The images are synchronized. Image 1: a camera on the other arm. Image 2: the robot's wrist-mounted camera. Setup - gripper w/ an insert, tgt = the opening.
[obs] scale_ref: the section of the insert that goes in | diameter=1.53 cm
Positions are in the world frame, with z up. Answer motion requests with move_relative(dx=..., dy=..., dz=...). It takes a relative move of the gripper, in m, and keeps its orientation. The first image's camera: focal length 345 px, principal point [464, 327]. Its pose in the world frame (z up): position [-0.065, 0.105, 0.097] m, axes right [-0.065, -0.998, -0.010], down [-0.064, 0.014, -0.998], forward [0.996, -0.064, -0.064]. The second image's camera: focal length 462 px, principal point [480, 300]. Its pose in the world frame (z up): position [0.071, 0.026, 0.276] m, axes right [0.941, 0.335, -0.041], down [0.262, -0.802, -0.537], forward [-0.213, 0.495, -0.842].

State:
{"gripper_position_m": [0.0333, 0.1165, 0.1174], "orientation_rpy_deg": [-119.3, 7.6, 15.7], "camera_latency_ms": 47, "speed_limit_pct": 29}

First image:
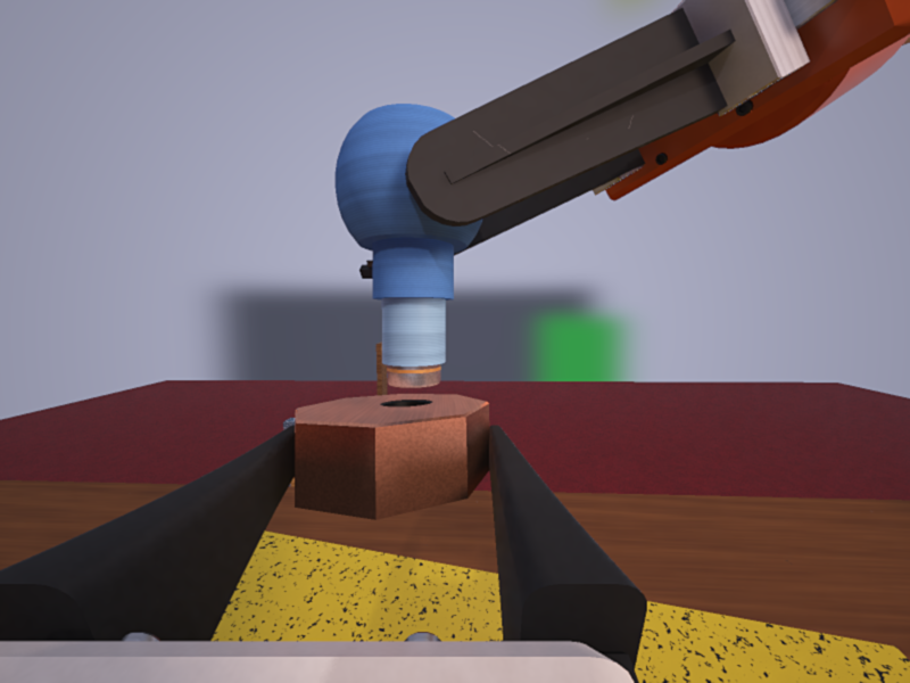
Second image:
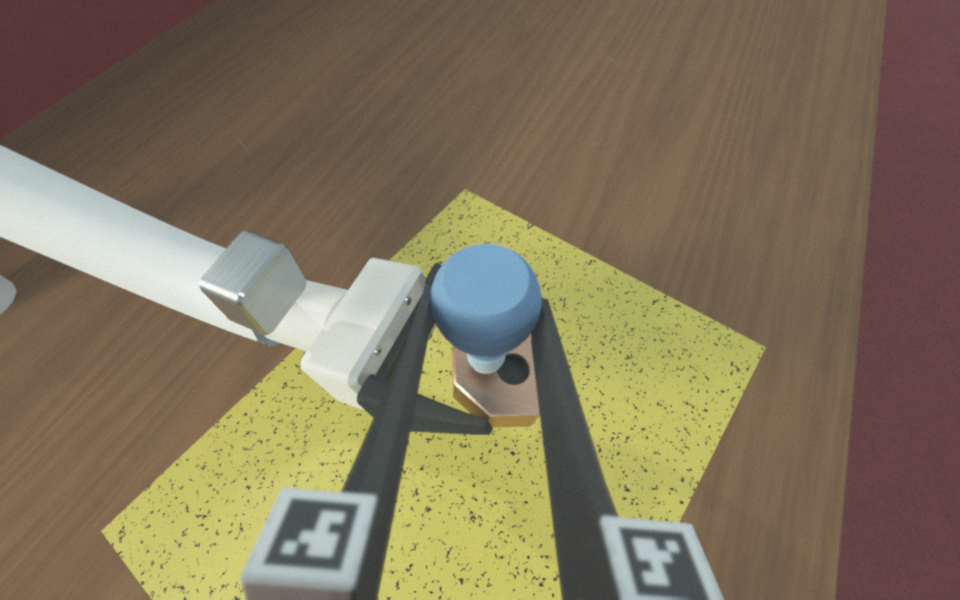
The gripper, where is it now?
[0.0333, 0.1165, 0.1174]
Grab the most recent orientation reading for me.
[-119.3, 7.6, 15.7]
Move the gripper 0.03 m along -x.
move_relative(dx=-0.0300, dy=0.0000, dz=0.0000)
